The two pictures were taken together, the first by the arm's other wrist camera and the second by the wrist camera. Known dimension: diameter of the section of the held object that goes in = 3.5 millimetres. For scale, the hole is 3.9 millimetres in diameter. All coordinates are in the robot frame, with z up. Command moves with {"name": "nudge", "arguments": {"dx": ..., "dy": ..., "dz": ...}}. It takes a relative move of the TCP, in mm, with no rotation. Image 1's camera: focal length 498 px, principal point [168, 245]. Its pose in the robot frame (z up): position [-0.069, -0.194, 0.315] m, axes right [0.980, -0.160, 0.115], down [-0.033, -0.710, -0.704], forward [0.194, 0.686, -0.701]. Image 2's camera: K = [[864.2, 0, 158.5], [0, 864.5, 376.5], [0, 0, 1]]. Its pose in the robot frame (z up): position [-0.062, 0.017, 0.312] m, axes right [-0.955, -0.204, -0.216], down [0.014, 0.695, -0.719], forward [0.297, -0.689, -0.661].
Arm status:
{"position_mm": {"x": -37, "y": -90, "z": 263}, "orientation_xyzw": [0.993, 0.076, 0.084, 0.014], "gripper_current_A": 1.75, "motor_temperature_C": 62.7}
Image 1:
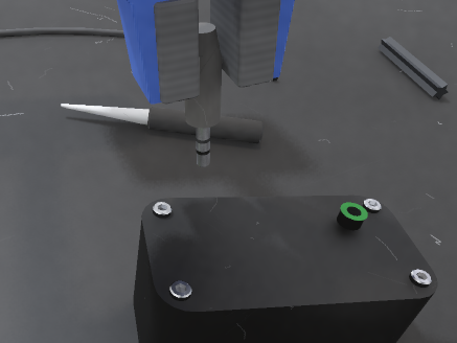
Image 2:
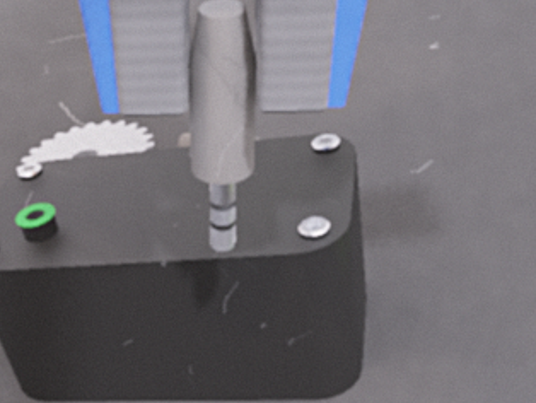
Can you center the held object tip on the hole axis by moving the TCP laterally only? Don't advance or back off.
{"name": "nudge", "arguments": {"dx": 38, "dy": -17, "dz": 0}}
